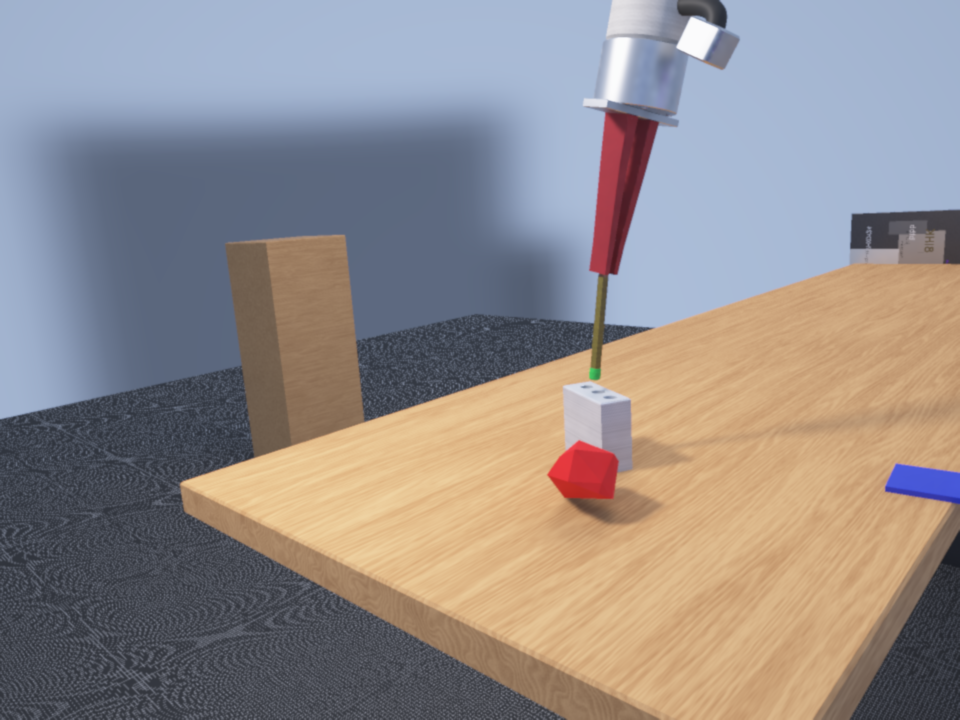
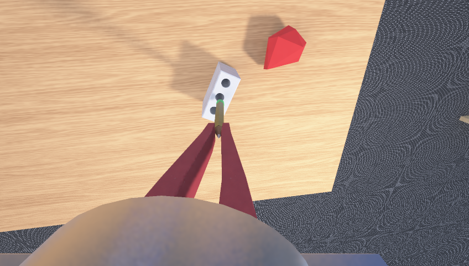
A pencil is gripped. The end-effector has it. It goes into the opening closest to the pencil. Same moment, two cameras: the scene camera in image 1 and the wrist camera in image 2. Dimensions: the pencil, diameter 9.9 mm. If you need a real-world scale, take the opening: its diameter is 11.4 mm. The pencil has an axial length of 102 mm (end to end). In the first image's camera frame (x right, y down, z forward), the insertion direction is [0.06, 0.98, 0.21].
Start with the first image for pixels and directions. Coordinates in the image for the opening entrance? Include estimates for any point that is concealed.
(598, 391)
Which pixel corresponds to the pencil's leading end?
(594, 379)
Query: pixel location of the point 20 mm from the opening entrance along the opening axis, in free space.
(597, 368)
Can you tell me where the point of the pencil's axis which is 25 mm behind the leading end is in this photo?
(597, 350)
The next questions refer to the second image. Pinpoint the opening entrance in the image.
(219, 97)
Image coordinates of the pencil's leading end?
(220, 103)
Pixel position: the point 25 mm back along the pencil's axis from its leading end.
(220, 108)
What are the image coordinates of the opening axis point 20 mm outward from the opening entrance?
(220, 102)
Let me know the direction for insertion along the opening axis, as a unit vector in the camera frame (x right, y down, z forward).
[-0.11, -0.49, 0.86]
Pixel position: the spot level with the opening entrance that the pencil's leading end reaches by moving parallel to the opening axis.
(219, 100)
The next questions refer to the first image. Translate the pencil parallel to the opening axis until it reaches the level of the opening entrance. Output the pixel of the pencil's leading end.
(594, 391)
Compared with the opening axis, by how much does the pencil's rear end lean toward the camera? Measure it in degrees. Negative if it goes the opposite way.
1
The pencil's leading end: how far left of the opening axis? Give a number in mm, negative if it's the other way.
3.0
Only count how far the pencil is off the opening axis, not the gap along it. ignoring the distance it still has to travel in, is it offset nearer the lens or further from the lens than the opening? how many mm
further from the lens, 2.2 mm
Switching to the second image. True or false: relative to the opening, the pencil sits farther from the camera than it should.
True
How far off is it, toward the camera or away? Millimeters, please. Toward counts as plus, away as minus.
-3.7 mm
